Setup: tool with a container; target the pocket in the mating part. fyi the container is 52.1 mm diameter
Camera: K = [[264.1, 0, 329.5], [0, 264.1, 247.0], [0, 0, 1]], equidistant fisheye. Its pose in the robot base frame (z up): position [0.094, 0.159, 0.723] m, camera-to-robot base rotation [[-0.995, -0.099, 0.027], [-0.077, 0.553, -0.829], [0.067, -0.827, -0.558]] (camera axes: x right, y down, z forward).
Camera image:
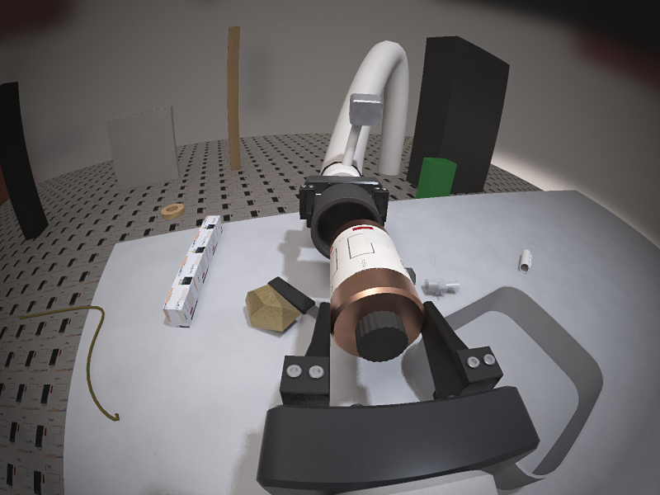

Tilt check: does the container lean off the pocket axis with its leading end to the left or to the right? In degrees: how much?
1° left
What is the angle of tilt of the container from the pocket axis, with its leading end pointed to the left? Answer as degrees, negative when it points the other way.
+1
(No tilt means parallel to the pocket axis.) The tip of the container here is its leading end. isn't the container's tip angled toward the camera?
no
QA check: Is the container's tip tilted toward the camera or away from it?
The tip is tilted 3° away from the camera.
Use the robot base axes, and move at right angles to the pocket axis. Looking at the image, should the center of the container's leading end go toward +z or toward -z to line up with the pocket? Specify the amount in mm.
5.9 mm +z
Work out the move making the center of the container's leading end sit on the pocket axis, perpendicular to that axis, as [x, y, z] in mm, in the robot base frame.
[11.5, 0.2, 5.9]
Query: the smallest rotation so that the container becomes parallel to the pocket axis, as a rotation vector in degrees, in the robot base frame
[-3, 0, 0]
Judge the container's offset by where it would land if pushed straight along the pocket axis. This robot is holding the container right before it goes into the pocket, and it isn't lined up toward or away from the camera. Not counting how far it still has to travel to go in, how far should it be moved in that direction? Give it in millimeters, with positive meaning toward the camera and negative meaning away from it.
+8.6 mm
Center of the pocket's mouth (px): (347, 232)
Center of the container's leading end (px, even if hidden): (360, 247)
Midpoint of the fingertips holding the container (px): (376, 312)
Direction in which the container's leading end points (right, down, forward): [0.00, -0.44, 0.90]
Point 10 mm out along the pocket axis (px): (347, 237)
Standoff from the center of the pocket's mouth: 15.5 mm
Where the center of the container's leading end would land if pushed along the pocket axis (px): (359, 239)
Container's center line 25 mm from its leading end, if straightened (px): (364, 263)
